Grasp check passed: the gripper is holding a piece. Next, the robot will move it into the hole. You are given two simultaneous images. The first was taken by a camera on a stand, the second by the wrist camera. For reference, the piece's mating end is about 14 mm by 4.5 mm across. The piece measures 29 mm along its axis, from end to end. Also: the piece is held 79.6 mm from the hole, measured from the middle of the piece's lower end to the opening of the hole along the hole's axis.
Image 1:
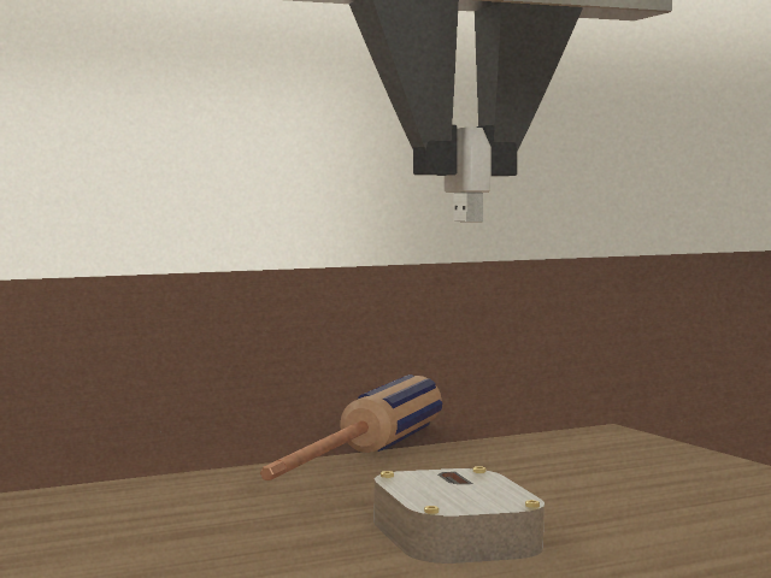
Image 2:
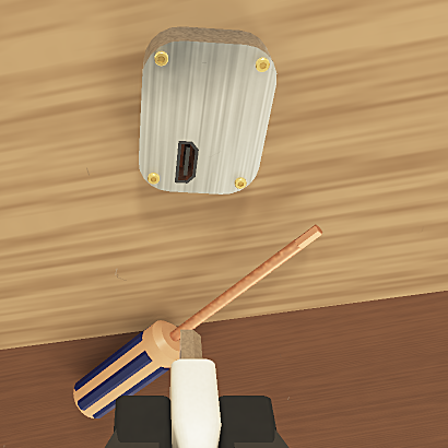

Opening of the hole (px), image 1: [453, 478]
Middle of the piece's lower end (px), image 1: [466, 221]
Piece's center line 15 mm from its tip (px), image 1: [467, 172]
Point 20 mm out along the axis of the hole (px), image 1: [455, 414]
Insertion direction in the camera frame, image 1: [-0.02, 0.99, 0.10]
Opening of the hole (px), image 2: [186, 162]
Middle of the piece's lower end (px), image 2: [189, 348]
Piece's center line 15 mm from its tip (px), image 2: [192, 408]
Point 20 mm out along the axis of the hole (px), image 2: [189, 195]
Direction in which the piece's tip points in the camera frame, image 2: [0.00, -0.64, 0.77]
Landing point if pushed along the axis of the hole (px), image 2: [179, 165]
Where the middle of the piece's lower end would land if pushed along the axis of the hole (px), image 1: [459, 476]

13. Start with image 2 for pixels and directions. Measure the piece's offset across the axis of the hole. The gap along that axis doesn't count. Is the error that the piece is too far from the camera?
Yes

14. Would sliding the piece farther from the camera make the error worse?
Yes

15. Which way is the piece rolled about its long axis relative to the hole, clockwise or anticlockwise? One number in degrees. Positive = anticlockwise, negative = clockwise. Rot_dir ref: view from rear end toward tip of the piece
3

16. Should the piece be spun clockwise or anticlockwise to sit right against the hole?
clockwise

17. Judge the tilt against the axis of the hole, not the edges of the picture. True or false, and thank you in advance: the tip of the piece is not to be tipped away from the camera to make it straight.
False

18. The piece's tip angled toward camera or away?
toward

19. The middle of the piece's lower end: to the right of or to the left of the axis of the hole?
Left
